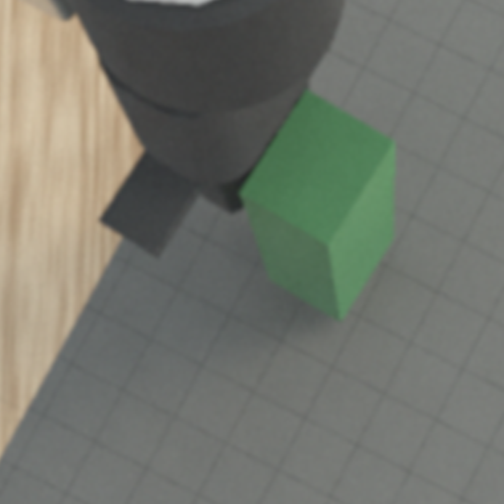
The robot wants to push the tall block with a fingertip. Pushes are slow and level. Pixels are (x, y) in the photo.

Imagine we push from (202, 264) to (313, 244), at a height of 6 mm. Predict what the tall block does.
It slides along with almost no turn.
